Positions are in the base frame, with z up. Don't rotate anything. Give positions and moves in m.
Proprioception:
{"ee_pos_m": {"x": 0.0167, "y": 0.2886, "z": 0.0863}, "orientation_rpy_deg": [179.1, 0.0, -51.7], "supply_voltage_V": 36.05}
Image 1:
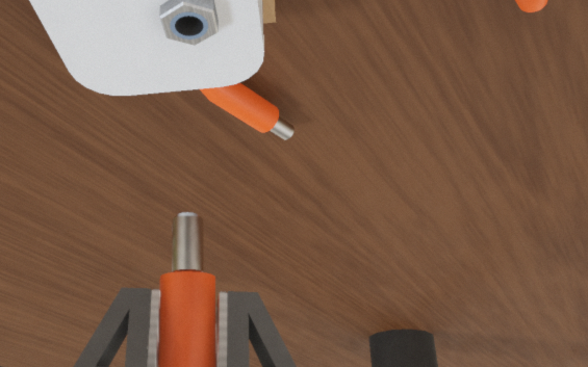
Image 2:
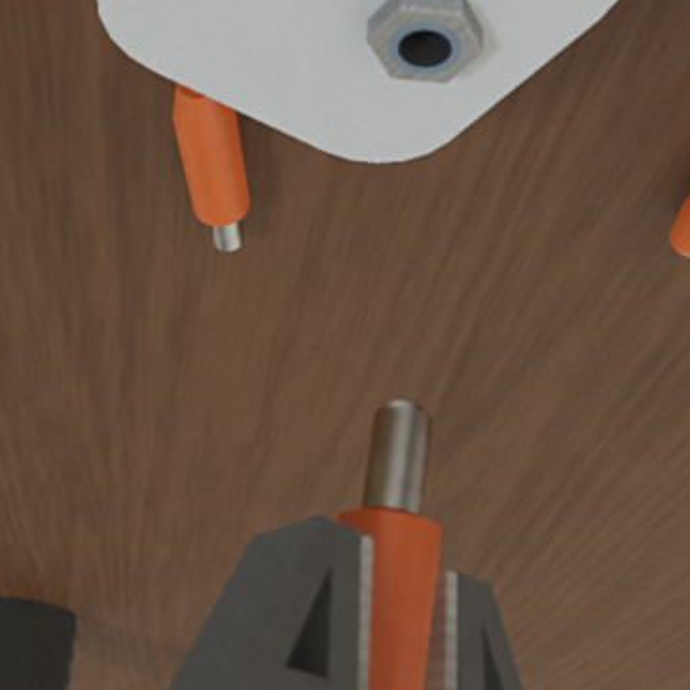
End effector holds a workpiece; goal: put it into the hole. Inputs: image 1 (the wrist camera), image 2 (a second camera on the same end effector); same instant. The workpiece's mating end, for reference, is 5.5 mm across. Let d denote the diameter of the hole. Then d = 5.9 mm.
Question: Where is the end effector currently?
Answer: {"x": 0.0167, "y": 0.2886, "z": 0.0863}
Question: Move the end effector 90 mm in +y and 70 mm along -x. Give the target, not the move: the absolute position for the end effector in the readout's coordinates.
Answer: {"x": -0.0533, "y": 0.3786, "z": 0.0863}
